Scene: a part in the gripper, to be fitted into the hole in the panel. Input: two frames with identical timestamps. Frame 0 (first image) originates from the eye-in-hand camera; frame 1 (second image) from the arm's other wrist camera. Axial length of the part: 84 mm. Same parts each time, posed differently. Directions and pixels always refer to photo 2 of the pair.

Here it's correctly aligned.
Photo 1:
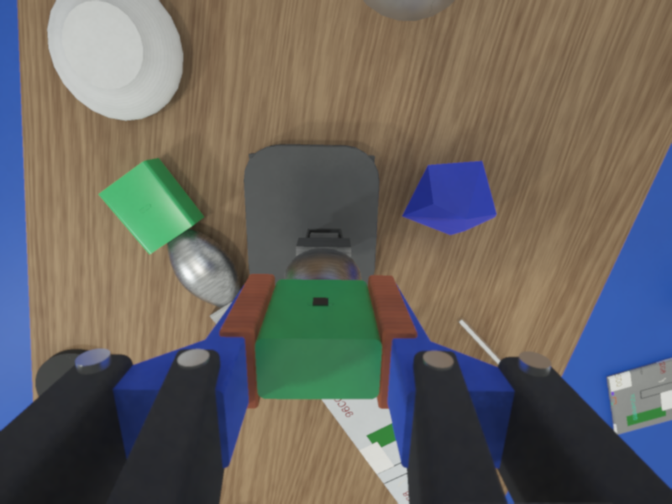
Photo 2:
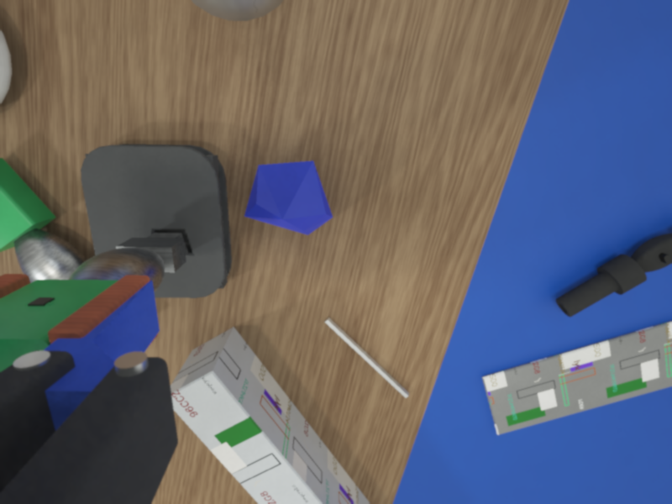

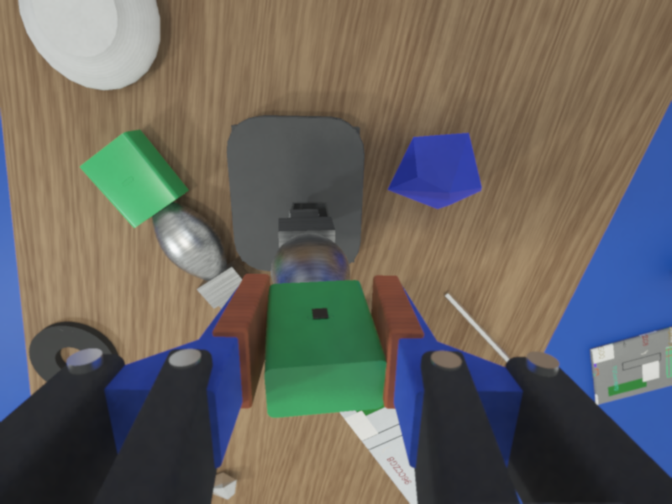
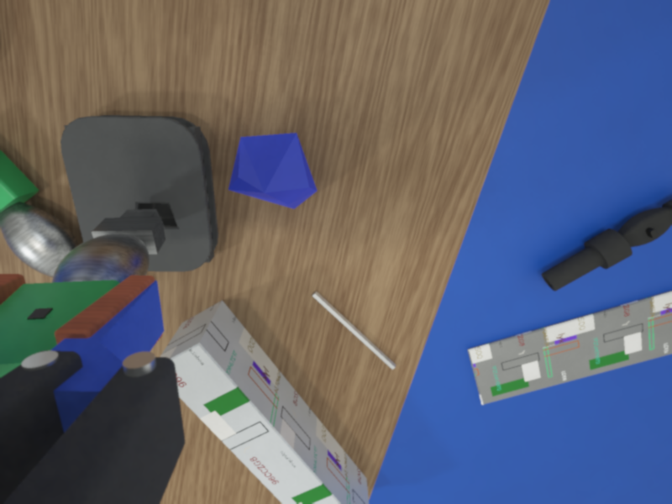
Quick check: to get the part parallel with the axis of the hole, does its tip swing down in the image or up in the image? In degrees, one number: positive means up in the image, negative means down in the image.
-6.6
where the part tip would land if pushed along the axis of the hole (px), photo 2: x=149, y=215

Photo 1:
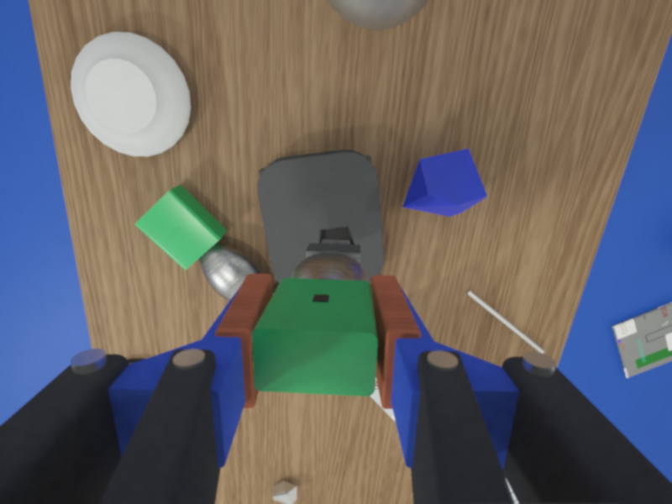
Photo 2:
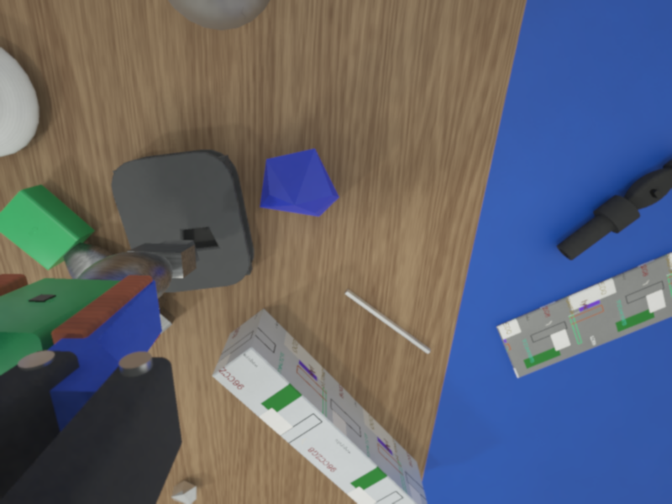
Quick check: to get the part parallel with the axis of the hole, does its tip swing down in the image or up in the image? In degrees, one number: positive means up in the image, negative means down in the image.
5.7
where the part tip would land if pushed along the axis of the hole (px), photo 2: x=196, y=235
